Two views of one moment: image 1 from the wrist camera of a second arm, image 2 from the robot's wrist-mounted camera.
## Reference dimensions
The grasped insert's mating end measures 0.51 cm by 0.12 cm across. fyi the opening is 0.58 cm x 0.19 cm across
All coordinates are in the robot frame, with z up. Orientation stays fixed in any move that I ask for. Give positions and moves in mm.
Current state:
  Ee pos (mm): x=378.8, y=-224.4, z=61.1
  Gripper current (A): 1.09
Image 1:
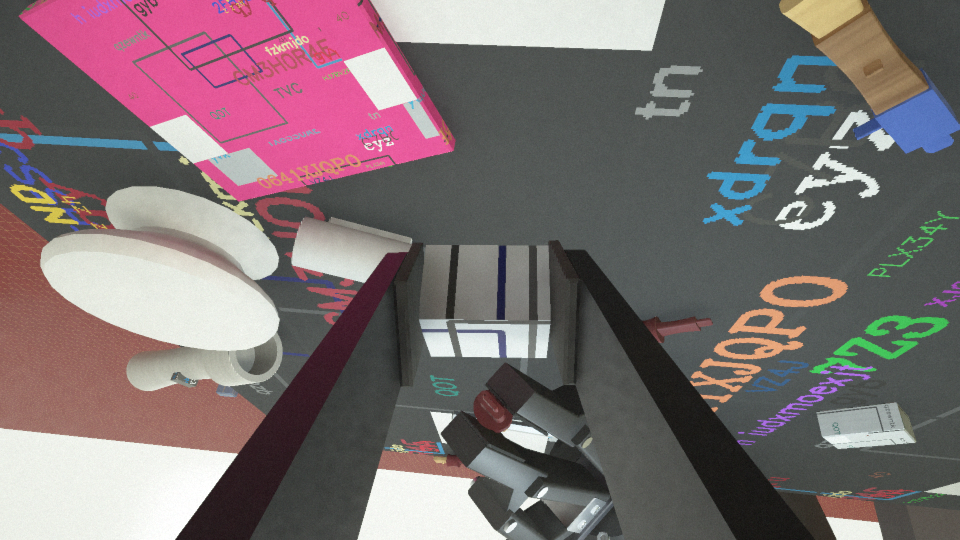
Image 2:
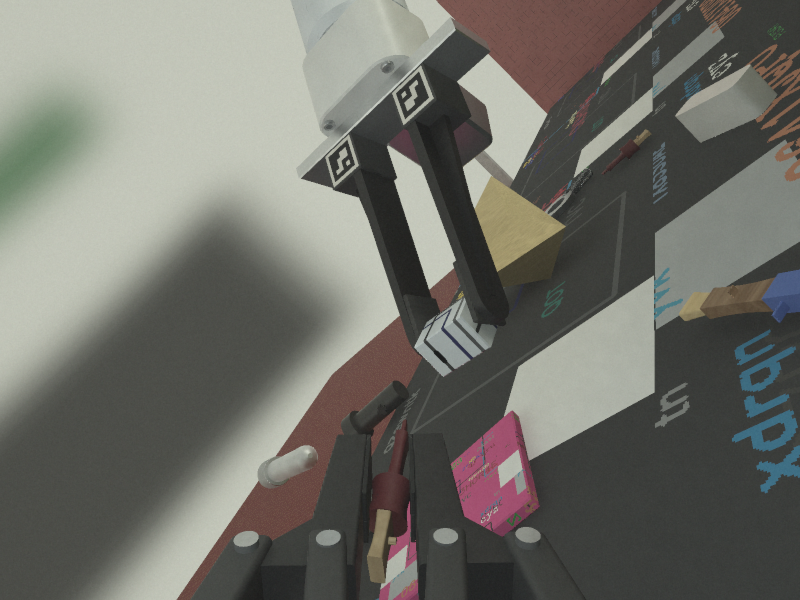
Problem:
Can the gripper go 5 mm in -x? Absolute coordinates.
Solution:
x=373.8, y=-224.4, z=61.1
